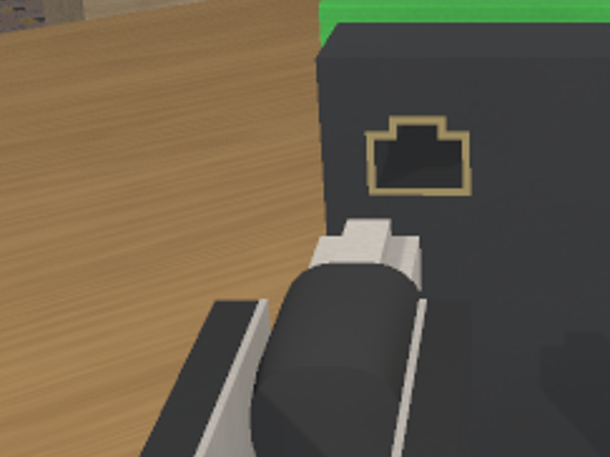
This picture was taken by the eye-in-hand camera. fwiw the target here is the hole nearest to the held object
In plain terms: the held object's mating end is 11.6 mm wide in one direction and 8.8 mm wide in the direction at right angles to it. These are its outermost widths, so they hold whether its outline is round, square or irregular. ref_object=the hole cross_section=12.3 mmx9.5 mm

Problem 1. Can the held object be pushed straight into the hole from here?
Not yet. Shift the held object 2.1 mm right and 1.2 mm closer to the camera. Then push it straight in.
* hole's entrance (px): (418, 163)
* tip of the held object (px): (371, 261)
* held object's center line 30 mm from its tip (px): (337, 389)
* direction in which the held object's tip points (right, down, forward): [0.00, -0.36, 0.93]
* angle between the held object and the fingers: 0°
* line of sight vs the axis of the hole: 21°
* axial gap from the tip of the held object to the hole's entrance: 32.5 mm
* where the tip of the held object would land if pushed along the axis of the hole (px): (401, 167)
